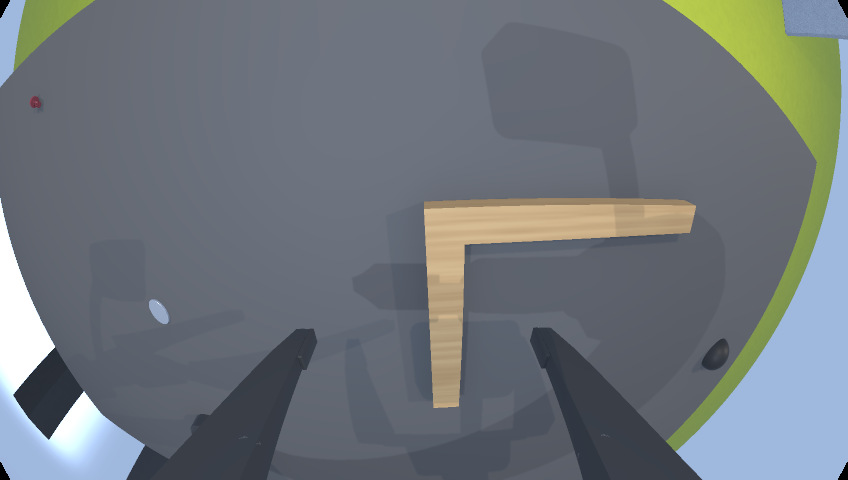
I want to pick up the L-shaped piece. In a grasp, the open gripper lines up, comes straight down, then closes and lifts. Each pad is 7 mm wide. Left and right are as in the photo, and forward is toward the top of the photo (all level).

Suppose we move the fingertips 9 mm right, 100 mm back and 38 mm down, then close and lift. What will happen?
The fingers miss it, and close on air.

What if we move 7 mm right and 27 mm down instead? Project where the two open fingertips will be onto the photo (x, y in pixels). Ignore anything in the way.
(346, 297) and (527, 295)

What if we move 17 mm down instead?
(326, 310) and (520, 309)

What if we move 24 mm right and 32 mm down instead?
(383, 293) and (556, 288)

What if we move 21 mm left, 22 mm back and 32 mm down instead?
(305, 323) and (466, 326)

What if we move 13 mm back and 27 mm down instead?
(336, 318) and (510, 317)

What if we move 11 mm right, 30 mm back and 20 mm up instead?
(345, 420) and (552, 412)

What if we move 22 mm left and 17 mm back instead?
(279, 357) and (473, 365)
